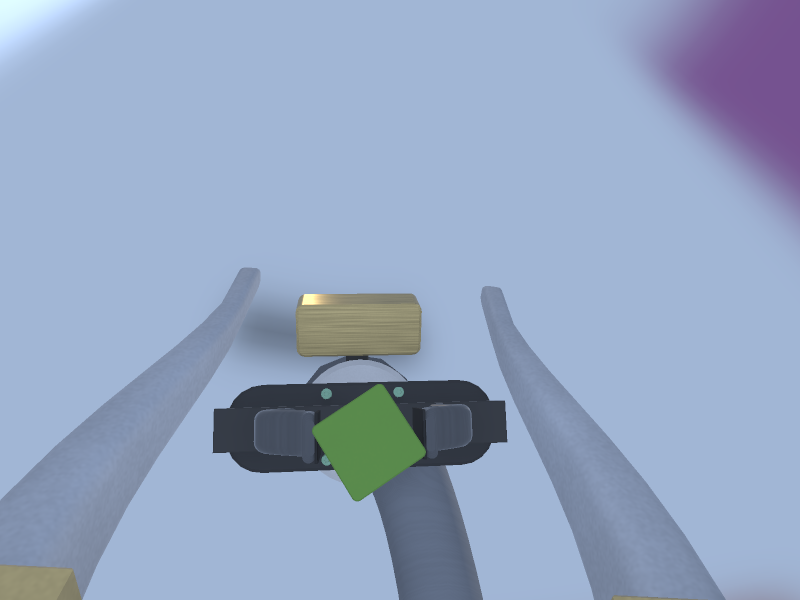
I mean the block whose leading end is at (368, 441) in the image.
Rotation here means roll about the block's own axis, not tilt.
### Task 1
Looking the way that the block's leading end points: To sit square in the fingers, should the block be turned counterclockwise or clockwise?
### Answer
counterclockwise
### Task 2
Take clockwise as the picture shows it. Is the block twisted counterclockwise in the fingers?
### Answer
yes
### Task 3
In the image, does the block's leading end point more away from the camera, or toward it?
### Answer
toward
